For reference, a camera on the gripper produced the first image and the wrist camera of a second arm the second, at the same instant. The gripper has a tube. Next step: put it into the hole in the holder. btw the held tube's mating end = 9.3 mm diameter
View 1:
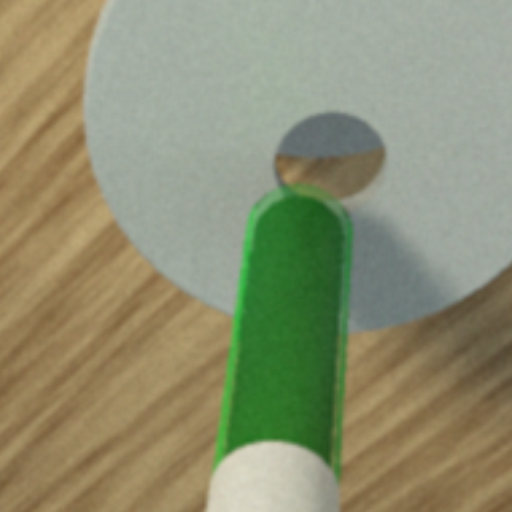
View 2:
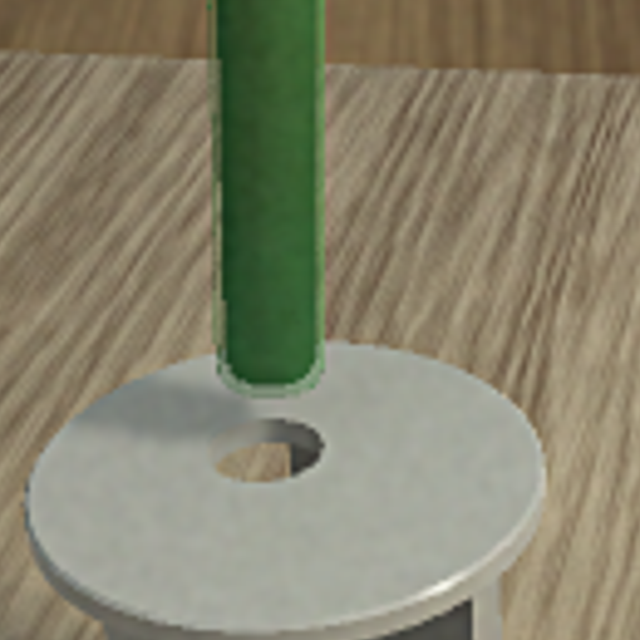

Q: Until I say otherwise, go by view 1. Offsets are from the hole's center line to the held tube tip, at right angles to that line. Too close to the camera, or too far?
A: Too far.

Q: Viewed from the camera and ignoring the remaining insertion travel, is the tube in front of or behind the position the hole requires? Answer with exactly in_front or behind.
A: behind

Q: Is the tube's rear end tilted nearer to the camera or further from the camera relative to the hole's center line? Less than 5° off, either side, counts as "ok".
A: ok

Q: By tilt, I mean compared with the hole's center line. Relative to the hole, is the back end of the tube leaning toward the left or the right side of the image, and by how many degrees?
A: Toward the left side, 4.0 degrees

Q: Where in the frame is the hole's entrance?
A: (330, 165)

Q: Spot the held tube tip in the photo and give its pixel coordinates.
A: (299, 227)

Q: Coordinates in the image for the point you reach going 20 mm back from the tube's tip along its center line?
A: (287, 357)

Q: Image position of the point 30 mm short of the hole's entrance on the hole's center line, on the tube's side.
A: (344, 368)

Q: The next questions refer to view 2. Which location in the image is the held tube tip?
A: (270, 374)

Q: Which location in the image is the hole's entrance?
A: (265, 449)

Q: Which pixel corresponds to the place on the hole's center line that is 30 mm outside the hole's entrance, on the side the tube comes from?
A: (233, 131)

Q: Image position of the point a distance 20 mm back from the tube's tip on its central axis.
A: (268, 162)

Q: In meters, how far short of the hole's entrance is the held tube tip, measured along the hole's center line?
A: 0.005 m

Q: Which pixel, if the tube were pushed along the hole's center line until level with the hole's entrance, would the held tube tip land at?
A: (275, 423)

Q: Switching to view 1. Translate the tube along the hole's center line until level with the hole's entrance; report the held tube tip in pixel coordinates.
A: (298, 197)

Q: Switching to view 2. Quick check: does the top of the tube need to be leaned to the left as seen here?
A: Yes.

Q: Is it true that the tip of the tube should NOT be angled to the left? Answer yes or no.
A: yes
